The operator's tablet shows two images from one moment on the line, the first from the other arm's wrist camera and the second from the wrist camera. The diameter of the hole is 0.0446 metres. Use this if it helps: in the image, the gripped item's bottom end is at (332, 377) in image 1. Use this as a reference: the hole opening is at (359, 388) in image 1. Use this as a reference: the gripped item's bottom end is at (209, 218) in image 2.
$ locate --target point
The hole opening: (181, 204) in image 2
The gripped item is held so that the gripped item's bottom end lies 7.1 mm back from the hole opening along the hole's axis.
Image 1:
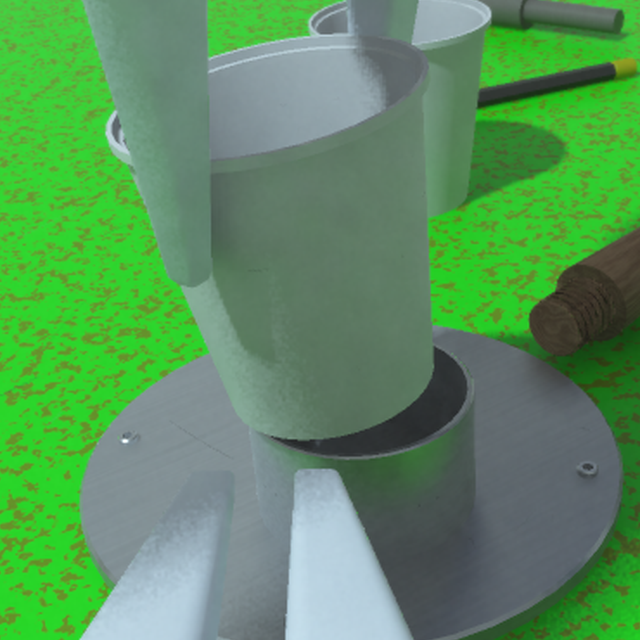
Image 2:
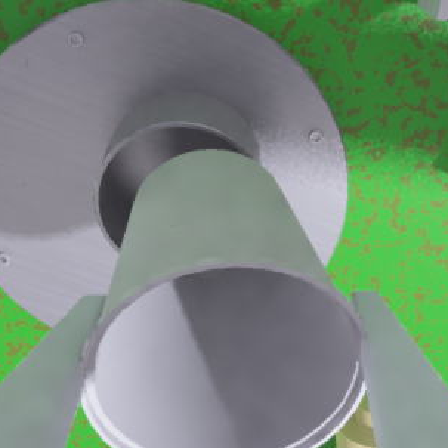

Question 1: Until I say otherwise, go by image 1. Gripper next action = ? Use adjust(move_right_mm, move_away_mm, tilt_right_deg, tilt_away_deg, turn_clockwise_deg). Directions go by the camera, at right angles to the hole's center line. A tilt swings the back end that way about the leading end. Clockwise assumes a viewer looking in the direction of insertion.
adjust(5.3, 5.9, 7, 0, 0)

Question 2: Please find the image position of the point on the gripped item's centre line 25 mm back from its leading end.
(306, 268)

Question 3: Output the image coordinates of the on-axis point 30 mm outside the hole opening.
(349, 259)

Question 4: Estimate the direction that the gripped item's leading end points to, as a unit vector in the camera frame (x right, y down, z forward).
[0.19, 0.84, 0.50]

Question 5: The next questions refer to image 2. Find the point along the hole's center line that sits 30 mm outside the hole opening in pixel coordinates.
(175, 258)

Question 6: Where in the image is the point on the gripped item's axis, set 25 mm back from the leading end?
(216, 274)

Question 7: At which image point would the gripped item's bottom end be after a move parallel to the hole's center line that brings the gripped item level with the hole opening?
(210, 206)

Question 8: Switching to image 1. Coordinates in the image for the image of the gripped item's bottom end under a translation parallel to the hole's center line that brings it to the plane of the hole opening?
(334, 406)
